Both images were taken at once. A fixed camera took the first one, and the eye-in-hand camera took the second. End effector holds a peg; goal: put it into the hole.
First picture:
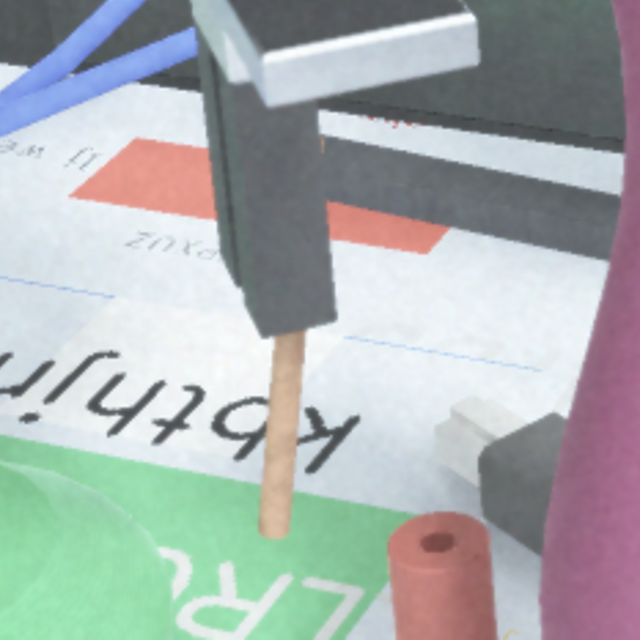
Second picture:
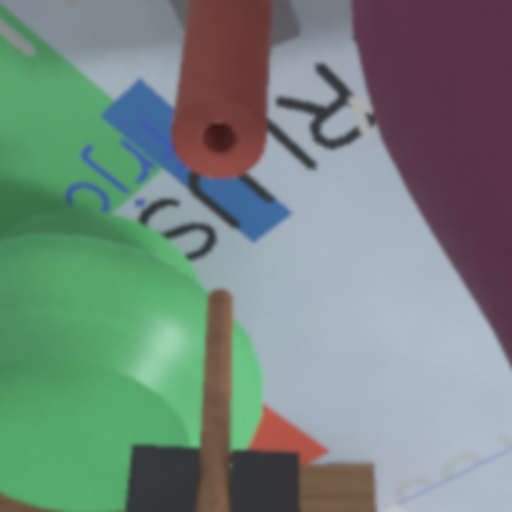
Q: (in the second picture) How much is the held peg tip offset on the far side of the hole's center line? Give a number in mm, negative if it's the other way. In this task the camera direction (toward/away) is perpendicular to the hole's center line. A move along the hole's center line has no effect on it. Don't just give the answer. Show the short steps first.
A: The second picture: tip at [220, 299], hole at [218, 140]
The first picture: tip at [273, 530], hole at [438, 539]
Let g be the gap along the axis, d the offset away from the second picture's camera, and s the offset to the right in the second picture
s ≈ 2.2 mm
In the second picture it looks 23.6 mm out along the axis: 0.57 g + 0.82 d - 0.01 s = 23.6
In the first picture it looks 3.7 mm out along the axis: 0.82 g - 0.12 d - 0.57 s = 3.7
Solving: g = 9.3 mm, d = 22.3 mm
Answer: 22.3
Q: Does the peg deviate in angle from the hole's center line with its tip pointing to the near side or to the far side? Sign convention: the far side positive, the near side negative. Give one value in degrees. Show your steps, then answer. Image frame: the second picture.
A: If it were straight, the peg would be seen about 43° from end-on
It's seen about 34° from end-on
Its rear end leans 43 - 34 = 9° to the near side, so its tip points to the far side
Answer: 9
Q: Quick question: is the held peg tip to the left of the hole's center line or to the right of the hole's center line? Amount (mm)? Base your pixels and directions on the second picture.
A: Right, 2.2 mm
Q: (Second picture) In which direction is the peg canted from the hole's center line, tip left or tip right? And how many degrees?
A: Left, 1°
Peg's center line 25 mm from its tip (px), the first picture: [287, 366]
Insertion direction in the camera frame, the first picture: [0.03, 0.92, 0.40]
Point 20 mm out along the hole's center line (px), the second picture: [210, 230]
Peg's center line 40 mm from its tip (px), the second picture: [214, 476]
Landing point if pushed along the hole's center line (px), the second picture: [223, 259]
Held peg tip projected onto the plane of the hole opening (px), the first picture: [280, 588]
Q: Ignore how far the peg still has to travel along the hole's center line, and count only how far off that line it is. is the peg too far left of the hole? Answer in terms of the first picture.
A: yes
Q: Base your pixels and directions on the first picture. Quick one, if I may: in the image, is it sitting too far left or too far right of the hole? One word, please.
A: left
